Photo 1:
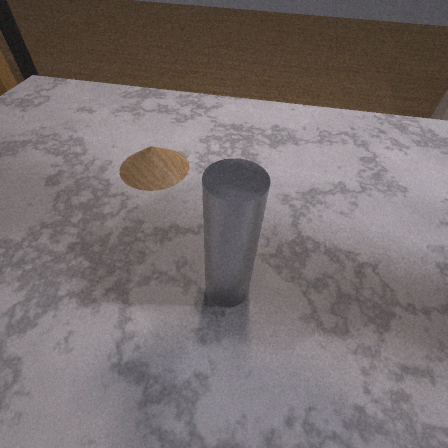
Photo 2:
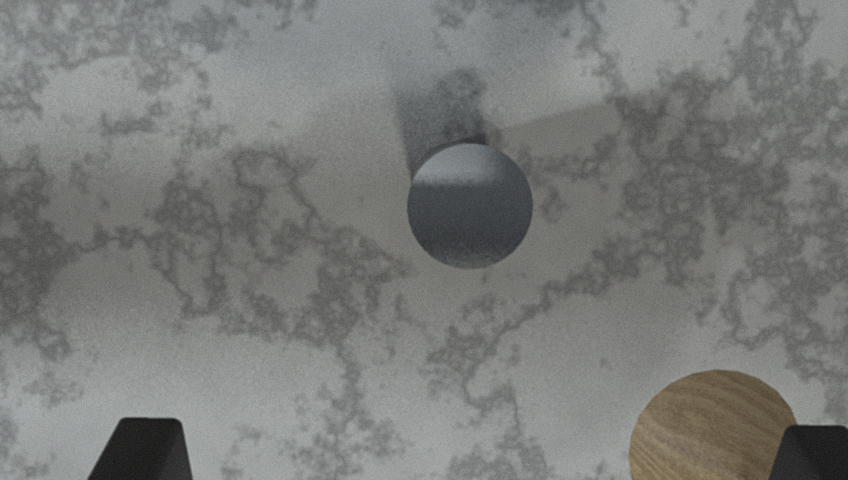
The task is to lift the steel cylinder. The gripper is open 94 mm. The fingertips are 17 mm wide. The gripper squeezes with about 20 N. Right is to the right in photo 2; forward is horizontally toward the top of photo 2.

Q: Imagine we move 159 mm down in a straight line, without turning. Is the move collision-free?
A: Yes.
